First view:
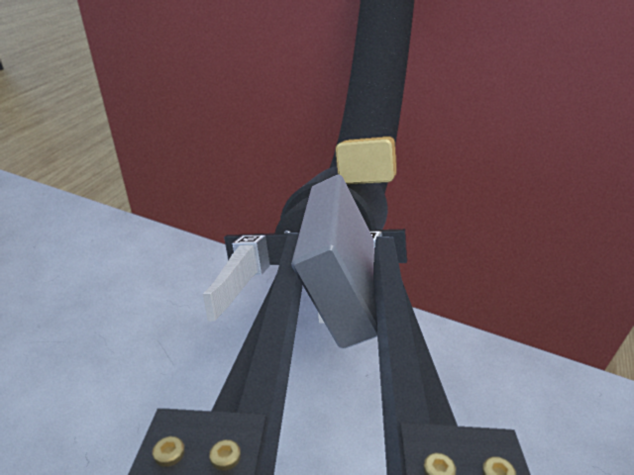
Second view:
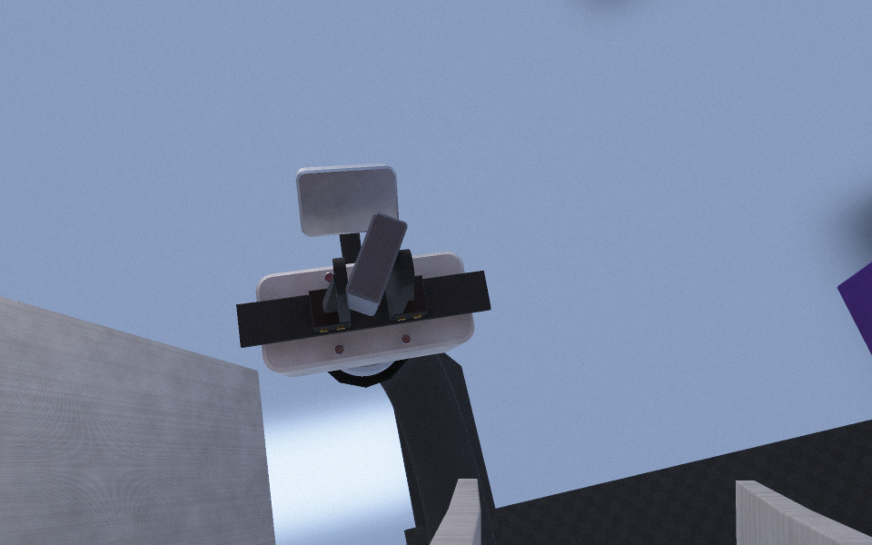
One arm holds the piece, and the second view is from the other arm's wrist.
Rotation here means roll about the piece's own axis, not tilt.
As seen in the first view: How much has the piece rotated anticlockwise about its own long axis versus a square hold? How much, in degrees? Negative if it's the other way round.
28

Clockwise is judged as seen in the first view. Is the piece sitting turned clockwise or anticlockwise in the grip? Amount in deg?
anticlockwise, 28 degrees

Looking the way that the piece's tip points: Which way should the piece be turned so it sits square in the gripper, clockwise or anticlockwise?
clockwise

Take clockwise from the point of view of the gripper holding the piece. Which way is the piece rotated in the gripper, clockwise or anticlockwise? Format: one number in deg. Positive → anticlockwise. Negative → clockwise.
28
